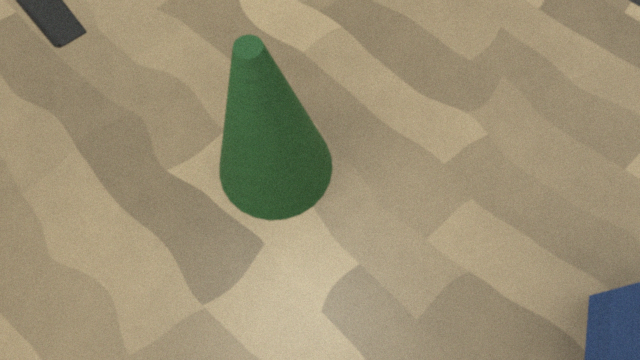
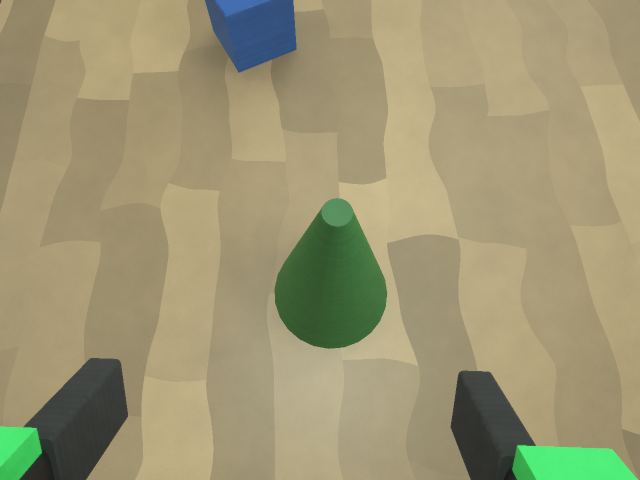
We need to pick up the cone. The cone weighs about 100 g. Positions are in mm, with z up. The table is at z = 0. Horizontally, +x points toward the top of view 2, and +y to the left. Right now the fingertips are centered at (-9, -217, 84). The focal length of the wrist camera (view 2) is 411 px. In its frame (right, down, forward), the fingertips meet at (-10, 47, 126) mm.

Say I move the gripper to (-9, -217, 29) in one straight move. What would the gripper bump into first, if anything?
Nothing

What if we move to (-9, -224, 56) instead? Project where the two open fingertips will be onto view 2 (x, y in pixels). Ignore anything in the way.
(178, 392) and (451, 402)

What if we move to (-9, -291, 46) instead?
(357, 393) and (614, 402)

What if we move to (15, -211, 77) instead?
(130, 316) and (420, 326)
